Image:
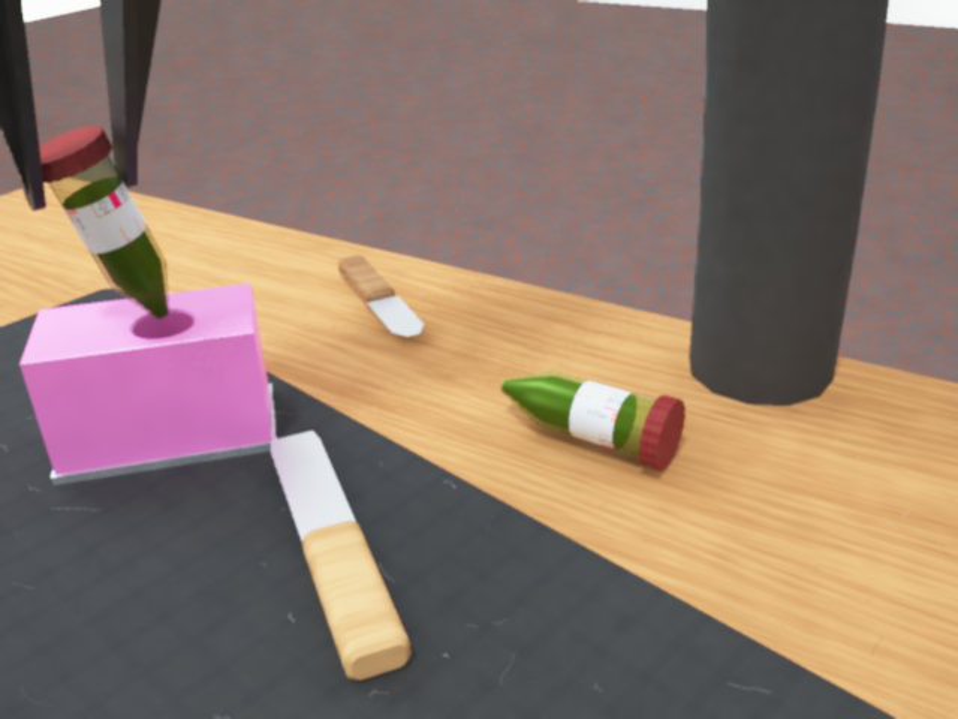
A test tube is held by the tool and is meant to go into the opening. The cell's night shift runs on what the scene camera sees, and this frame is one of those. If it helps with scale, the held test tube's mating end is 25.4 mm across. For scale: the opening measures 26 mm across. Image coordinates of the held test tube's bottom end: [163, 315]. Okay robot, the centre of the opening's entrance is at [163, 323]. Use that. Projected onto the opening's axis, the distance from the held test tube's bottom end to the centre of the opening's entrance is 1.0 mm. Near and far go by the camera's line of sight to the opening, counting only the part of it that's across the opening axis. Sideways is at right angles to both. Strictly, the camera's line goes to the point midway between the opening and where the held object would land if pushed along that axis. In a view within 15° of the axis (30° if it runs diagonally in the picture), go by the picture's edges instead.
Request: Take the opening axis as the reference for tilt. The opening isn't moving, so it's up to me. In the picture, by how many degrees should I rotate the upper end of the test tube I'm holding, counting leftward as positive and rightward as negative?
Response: -15°

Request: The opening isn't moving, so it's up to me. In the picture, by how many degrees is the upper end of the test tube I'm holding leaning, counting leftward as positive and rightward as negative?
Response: 15°

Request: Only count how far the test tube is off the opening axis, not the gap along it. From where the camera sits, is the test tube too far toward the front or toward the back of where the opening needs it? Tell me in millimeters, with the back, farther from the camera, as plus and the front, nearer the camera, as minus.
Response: +5.5 mm

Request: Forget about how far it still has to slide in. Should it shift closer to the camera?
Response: Yes

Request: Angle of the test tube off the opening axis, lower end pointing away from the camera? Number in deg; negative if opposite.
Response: 0
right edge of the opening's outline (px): [193, 317]
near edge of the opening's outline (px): [166, 336]
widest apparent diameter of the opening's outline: 63 px
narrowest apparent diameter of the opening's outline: 26 px
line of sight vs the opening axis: 64 degrees
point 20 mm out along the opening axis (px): [153, 281]
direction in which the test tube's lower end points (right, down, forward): [0.28, 0.78, 0.57]
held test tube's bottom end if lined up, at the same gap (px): [162, 321]
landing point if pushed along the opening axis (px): [163, 317]
